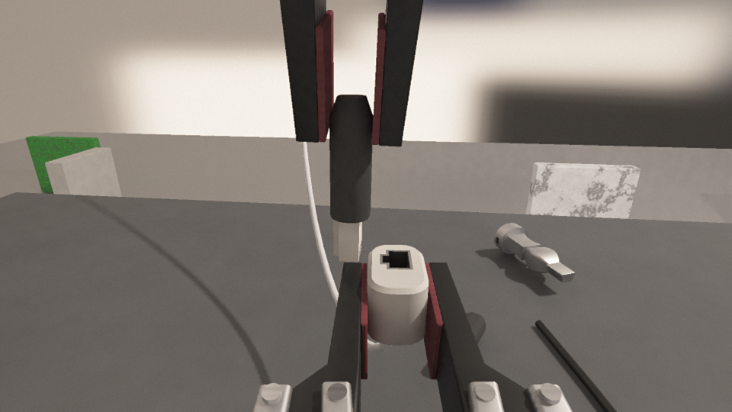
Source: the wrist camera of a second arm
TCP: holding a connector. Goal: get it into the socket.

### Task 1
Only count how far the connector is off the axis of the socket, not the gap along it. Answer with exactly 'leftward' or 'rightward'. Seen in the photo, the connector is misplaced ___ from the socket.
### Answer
leftward
